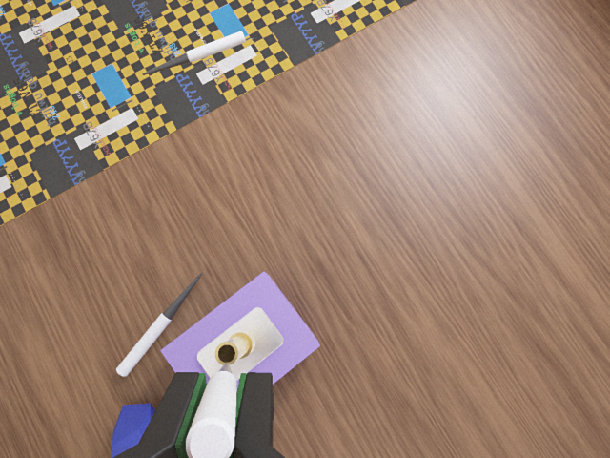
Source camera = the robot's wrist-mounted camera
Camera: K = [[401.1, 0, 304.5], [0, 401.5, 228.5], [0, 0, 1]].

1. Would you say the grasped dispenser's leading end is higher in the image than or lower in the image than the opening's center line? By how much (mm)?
lower, 0.1 mm

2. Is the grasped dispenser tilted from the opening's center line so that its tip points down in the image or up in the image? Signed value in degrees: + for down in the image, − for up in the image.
-1

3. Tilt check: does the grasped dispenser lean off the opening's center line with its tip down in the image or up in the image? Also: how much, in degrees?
up, 1°
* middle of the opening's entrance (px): [226, 353]

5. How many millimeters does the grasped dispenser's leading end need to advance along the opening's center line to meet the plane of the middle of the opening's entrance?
Unclear when looking along the axis: probably 20 to 45 mm. A look from the side would settle it.
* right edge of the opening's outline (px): [235, 353]

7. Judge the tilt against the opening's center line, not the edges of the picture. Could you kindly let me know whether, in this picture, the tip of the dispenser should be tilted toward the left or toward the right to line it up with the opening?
The tip should be tilted toward the right.

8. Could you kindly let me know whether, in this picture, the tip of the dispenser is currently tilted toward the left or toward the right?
The tip is tilted toward the left.
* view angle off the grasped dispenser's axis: 9°
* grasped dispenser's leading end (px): [226, 364]
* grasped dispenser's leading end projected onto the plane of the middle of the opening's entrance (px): [240, 353]
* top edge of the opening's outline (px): [226, 344]
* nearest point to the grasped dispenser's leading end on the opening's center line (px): [209, 364]
